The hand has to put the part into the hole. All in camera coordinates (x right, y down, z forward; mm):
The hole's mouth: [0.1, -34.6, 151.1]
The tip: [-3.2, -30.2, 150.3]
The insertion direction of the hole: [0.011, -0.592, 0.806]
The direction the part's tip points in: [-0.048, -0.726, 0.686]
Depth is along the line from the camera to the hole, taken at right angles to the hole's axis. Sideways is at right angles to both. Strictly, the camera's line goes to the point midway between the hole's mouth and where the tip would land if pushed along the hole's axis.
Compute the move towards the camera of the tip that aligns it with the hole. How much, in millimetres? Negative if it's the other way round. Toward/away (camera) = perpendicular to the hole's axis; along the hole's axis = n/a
+3

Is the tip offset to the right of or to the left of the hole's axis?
left

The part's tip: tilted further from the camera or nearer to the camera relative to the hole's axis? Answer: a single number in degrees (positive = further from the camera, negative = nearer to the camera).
-10

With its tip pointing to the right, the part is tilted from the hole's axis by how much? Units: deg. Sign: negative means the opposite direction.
-4
